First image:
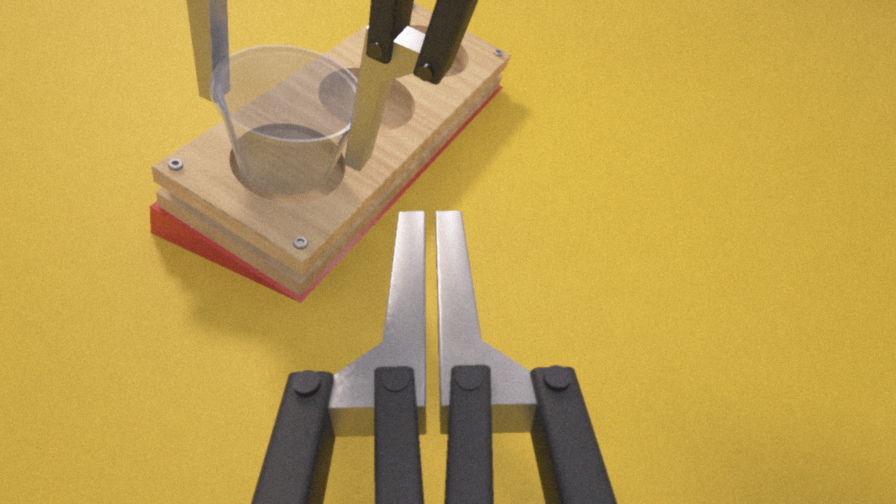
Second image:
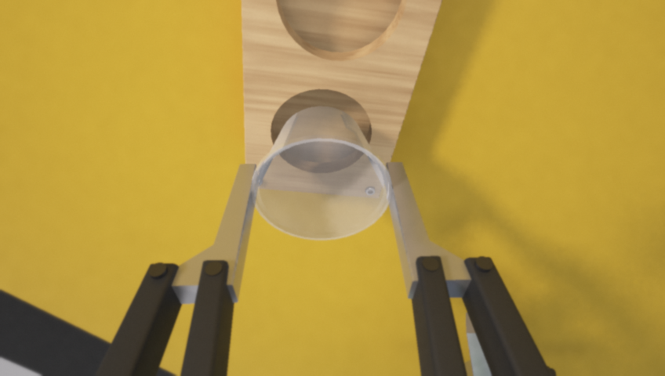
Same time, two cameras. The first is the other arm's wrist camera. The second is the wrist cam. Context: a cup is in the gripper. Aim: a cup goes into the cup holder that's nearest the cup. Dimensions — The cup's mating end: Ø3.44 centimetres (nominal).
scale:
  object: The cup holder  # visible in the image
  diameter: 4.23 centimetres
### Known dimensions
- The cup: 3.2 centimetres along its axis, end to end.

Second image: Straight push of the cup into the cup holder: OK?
Yes. It's lined up and straight, so push it straight in.
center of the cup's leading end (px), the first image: (286, 160)
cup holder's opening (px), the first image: (289, 161)
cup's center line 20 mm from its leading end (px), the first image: (288, 118)
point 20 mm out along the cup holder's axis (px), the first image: (291, 120)
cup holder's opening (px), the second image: (321, 135)
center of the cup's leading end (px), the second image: (321, 142)
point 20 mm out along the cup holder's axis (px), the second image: (321, 165)
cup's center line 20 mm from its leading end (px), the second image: (321, 173)
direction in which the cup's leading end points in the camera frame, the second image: [-0.03, -0.68, 0.73]
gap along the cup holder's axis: 2.1 mm
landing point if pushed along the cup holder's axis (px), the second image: (321, 139)
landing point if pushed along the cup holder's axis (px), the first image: (285, 164)
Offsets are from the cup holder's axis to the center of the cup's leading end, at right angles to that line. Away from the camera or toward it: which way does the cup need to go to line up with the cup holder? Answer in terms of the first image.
away
